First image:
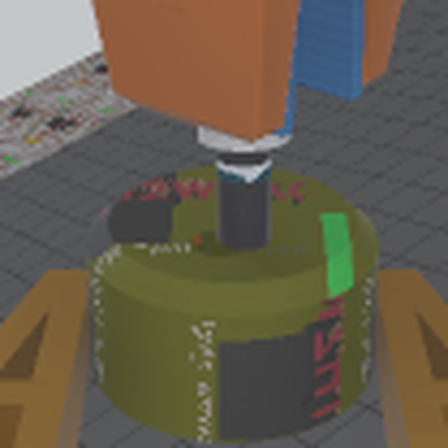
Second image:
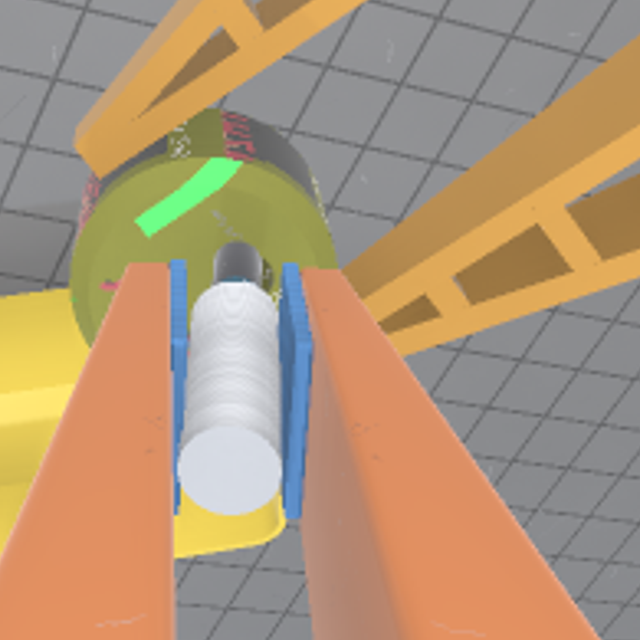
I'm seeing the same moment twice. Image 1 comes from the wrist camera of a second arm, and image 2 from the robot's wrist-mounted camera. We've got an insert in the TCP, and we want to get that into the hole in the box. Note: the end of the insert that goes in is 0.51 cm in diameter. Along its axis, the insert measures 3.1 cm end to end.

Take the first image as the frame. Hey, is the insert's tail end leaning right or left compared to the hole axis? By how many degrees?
0°
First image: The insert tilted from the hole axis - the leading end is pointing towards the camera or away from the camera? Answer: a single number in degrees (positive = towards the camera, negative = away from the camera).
6
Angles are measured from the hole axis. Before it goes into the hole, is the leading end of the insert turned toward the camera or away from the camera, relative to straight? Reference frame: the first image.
toward
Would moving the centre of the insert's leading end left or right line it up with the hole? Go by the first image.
left
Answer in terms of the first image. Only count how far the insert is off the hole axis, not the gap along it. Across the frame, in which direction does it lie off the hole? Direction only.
right
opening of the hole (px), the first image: (219, 242)
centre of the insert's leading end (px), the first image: (244, 240)
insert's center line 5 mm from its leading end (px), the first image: (244, 191)
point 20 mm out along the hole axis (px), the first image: (218, 47)
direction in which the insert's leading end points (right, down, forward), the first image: [0.01, 0.96, 0.29]
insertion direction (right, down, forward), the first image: [0.00, 0.92, 0.38]
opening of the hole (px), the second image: (249, 277)
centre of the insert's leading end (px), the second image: (237, 261)
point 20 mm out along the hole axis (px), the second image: (262, 388)
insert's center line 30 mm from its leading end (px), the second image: (229, 458)
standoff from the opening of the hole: 0.3 mm
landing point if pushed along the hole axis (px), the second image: (237, 259)
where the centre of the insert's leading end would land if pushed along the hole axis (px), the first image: (244, 243)
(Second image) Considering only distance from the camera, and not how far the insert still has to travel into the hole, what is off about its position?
It is too close to the camera
